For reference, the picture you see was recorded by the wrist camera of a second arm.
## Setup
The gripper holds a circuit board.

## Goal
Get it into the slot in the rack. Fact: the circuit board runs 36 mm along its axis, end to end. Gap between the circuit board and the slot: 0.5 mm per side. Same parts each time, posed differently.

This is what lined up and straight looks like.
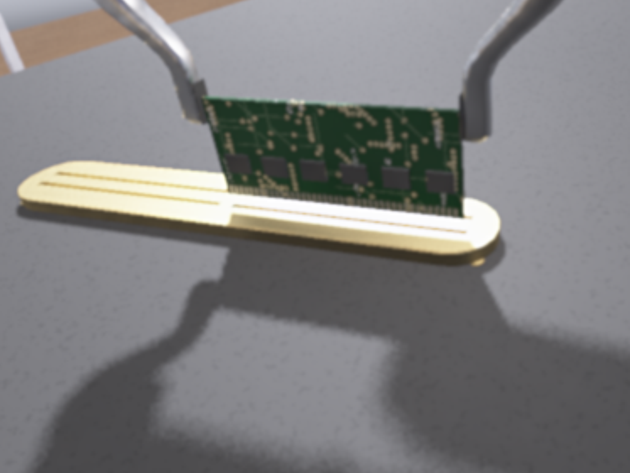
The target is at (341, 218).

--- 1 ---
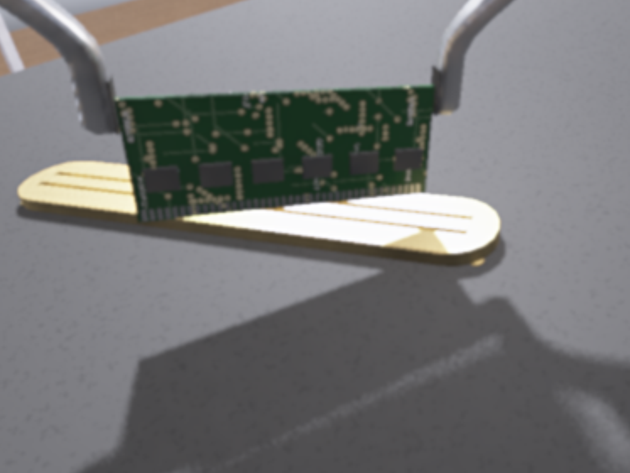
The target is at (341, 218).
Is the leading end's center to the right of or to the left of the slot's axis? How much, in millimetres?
14.5 mm left

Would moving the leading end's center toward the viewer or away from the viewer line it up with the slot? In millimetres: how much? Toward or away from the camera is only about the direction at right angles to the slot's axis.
10.4 mm away

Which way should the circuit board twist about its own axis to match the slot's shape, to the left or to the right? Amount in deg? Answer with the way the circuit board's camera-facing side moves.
35° left
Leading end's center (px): (291, 206)
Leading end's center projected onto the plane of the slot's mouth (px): (300, 244)
